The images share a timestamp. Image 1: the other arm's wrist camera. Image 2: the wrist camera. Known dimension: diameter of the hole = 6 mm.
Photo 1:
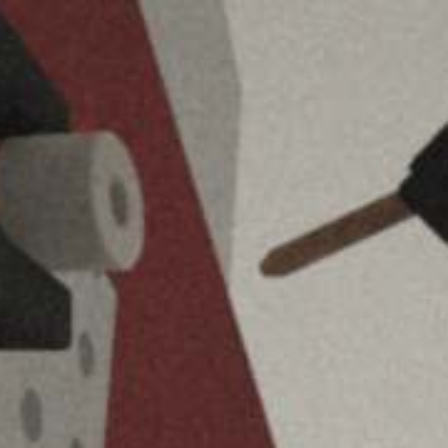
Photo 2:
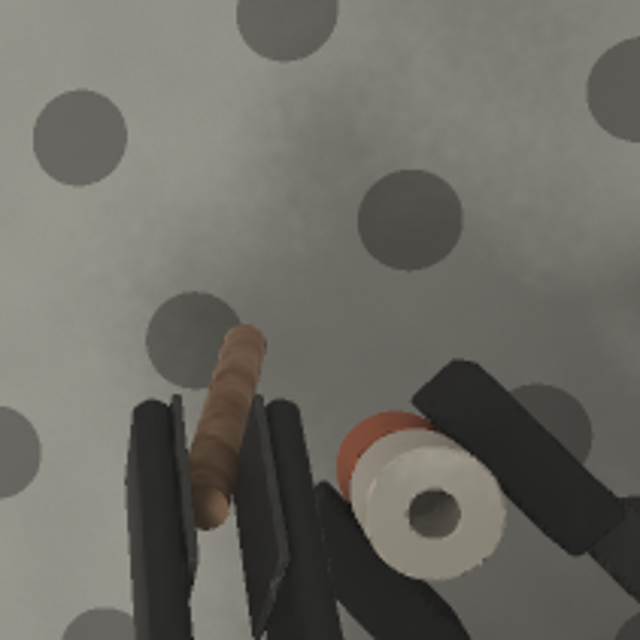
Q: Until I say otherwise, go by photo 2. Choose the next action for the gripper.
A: Tilt the gripped object's tail end 9° right and 19° up in the image, pivoting on its tip. Shift the gripped object 2.26 cm right and 2.21 cm down in the image. Then slide it straight in.
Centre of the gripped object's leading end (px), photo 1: (261, 271)
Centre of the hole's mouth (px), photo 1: (120, 202)
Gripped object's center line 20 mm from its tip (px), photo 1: (376, 216)
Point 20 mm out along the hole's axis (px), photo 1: (277, 194)
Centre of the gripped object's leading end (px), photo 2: (247, 333)
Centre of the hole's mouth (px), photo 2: (435, 515)
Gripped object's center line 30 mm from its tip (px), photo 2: (209, 476)
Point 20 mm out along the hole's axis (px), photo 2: (478, 565)
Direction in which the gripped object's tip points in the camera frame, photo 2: [0.27, -0.42, 0.87]
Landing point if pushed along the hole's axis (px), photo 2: (243, 325)
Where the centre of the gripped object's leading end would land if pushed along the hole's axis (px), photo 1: (200, 273)
